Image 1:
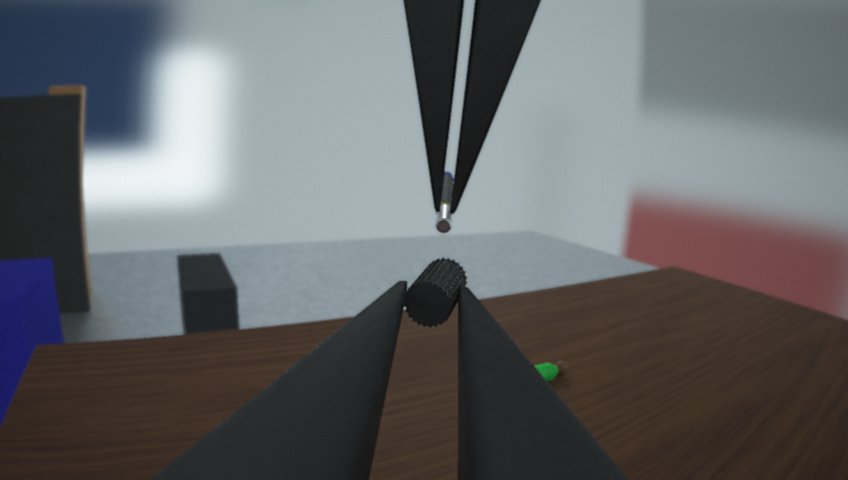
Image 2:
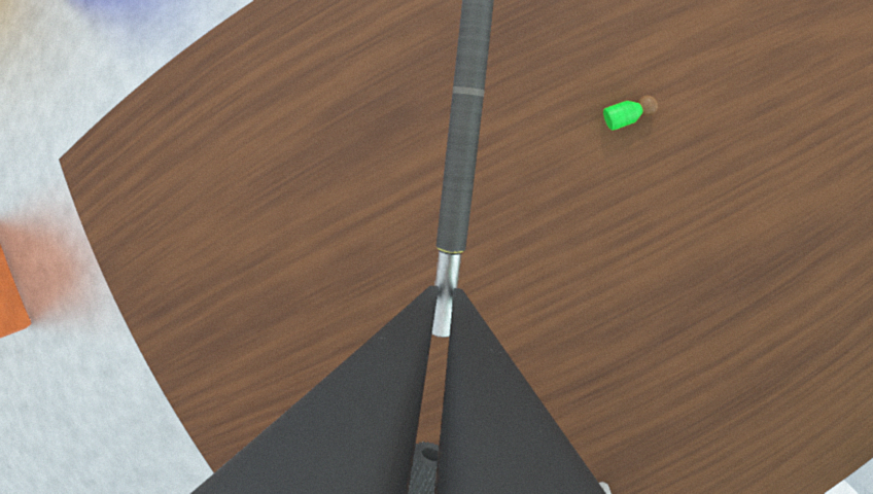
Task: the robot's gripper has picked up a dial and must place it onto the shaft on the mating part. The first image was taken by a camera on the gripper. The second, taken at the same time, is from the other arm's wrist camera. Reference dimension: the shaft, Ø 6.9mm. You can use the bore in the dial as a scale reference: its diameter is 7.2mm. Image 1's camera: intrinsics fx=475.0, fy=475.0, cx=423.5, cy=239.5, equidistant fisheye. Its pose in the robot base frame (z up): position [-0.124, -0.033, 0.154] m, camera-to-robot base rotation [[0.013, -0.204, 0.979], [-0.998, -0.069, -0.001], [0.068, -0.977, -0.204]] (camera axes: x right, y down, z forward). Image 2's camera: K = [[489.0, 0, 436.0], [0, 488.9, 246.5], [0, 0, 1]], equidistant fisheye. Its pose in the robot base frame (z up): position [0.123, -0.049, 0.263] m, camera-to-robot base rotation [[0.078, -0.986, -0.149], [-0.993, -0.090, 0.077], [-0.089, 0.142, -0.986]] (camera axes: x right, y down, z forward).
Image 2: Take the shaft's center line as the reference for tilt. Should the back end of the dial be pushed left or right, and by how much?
Right, 13°
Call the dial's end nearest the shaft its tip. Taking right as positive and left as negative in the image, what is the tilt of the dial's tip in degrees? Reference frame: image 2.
13°
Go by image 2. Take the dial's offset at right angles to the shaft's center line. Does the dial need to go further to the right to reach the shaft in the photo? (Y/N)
N
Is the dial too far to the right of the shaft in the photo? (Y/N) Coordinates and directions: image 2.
Y
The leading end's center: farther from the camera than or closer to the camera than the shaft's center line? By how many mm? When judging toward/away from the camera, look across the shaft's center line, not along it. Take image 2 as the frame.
3.3 mm farther
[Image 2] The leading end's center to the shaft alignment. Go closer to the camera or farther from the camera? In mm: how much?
3.3 mm closer
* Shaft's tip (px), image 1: (443, 226)
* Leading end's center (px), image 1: (445, 278)
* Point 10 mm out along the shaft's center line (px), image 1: (443, 232)
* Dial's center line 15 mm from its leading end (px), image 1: (434, 295)
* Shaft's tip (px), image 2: (440, 333)
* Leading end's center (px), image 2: (431, 454)
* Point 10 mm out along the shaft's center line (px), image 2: (437, 362)
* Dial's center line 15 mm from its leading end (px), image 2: (418, 482)
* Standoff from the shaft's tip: 50.2 mm
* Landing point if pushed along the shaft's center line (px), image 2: (447, 330)
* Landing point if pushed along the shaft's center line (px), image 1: (447, 234)
